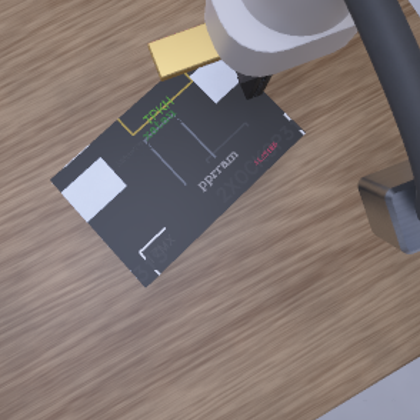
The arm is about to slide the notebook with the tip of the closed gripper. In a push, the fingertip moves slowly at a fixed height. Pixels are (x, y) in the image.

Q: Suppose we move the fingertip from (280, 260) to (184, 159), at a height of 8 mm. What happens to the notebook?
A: It slides along with almost no turn.
